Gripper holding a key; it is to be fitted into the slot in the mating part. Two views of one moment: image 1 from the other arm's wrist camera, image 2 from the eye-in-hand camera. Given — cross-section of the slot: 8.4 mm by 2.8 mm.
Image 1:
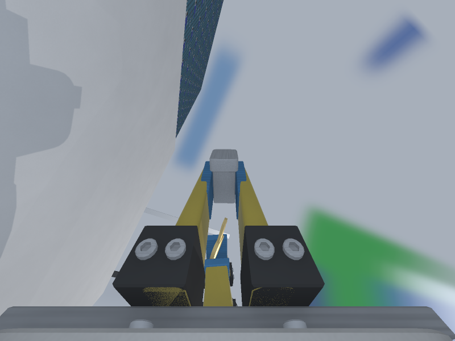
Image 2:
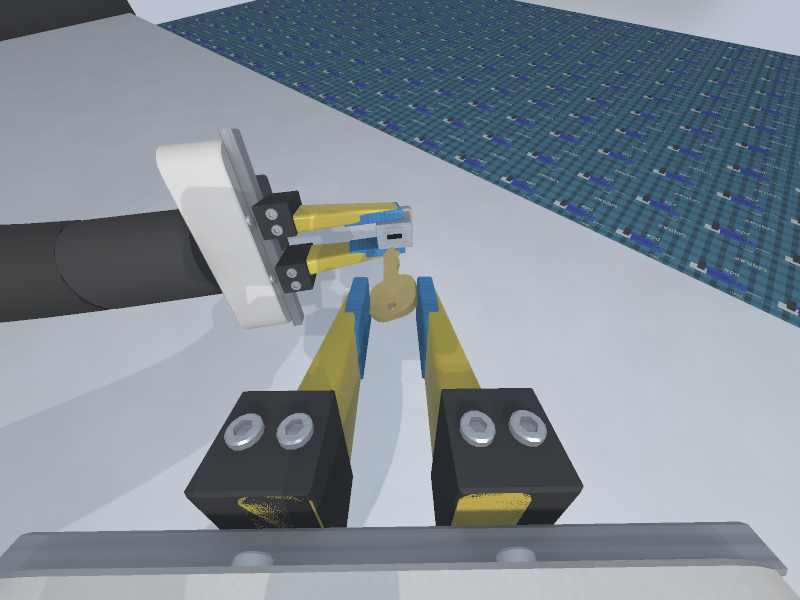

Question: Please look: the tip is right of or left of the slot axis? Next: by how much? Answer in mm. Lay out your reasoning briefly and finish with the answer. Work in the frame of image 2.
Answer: Tip at (391, 249), slot at (394, 236)
Gap along the axis ≈ 20.7 mm
Pushed straight in, it lands at (392, 235)
Its miss has a component of 2.0 px left
Scale that way ≈ 1.79 px/mm
Offset = 2.0 / 1.79 = 1.1 mm
=> 1.1 mm left
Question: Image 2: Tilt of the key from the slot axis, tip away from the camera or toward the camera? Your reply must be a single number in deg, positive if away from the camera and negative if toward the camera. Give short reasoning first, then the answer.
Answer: If it were straight, the key would be seen about 22° from end-on
It's seen about 36° from end-on
Its back end leans 36 - 22 = 14° away from the camera, so its tip points toward the camera
=> -14
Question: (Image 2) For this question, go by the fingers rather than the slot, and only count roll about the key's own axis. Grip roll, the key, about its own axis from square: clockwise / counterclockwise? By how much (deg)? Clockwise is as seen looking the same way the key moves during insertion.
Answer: 24 degrees counterclockwise
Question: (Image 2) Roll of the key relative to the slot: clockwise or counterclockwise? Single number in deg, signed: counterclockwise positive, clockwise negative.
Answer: 19
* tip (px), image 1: (225, 218)
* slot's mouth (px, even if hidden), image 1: (224, 195)
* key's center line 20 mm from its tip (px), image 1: (220, 237)
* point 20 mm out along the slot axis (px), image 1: (224, 217)
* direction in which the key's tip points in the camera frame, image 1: [0.24, -0.89, -0.38]
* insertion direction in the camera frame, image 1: [0.00, -0.92, -0.39]
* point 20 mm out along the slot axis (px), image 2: (394, 250)
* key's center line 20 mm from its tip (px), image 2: (392, 276)
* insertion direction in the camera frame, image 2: [-0.01, -0.54, 0.84]
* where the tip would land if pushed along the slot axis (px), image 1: (225, 196)
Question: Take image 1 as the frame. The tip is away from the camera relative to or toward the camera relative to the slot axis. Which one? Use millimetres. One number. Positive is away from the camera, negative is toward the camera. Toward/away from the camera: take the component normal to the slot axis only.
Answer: -1.0
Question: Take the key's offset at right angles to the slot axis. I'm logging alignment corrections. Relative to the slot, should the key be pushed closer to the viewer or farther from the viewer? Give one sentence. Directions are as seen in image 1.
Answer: It should be pushed farther from the viewer.
